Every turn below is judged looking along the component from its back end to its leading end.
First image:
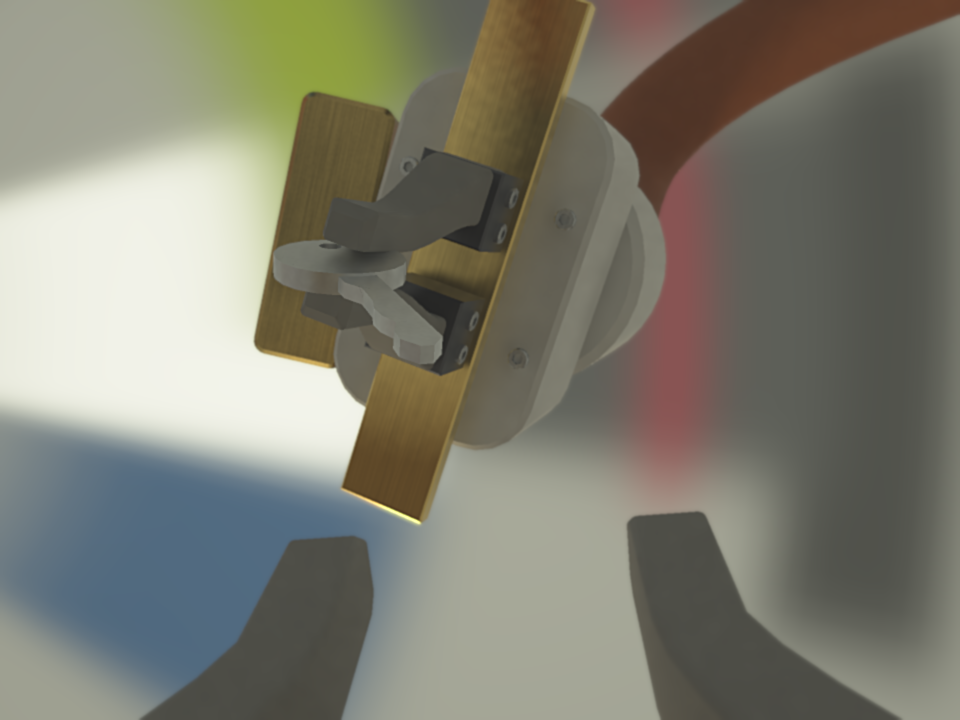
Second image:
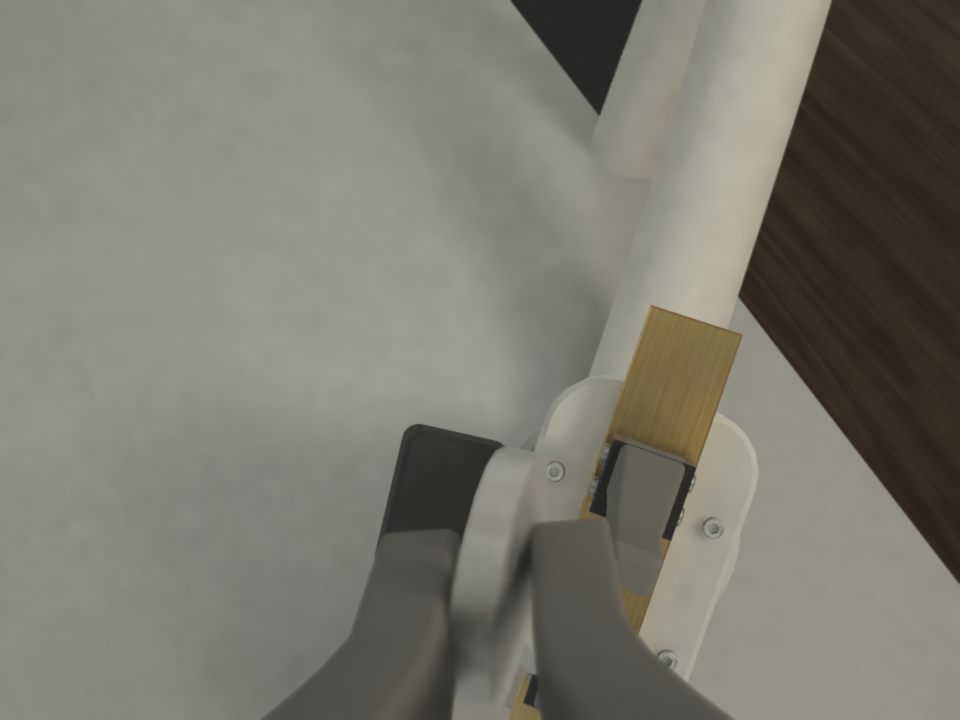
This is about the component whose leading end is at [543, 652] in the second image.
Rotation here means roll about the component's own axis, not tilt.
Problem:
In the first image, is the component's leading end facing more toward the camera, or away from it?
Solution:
Toward
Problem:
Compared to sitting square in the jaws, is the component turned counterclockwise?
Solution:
No
